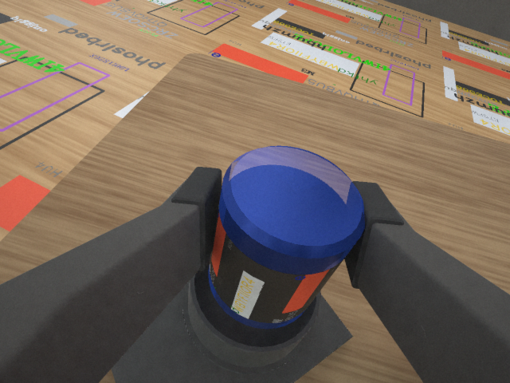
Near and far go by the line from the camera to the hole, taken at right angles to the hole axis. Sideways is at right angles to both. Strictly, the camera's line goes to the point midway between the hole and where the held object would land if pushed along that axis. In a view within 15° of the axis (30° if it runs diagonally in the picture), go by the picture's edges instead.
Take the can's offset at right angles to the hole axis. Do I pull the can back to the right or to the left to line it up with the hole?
left
